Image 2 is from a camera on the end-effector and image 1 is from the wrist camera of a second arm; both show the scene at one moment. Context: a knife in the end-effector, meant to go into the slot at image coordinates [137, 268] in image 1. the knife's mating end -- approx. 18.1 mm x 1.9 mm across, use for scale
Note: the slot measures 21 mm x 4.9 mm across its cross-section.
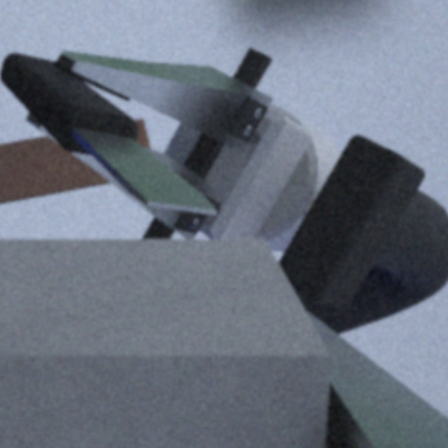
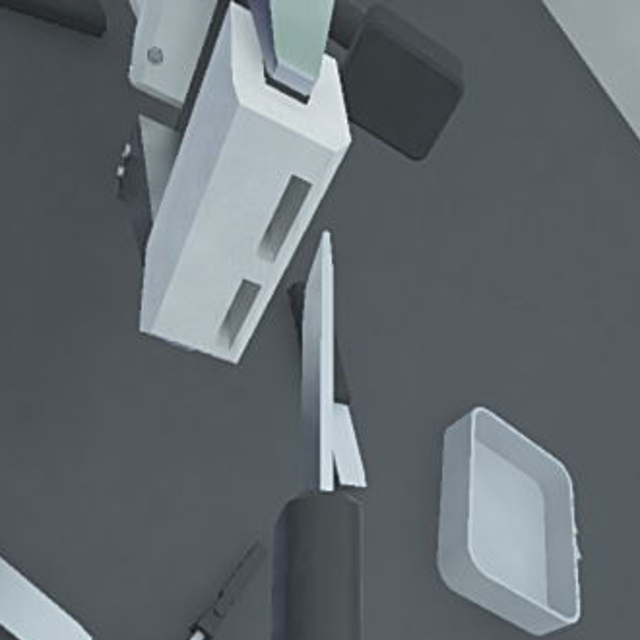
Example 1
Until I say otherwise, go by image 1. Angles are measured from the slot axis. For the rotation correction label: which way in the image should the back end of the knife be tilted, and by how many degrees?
Right, 19°
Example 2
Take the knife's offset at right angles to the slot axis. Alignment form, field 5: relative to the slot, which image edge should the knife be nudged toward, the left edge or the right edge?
Left edge
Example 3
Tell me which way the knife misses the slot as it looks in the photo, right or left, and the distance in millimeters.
Right, 11 millimeters
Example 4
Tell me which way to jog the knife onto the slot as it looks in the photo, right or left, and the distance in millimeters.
Left, 11 millimeters
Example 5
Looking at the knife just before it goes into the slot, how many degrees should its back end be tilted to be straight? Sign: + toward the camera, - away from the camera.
-10°
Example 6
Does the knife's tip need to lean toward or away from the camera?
It needs to lean toward the camera.
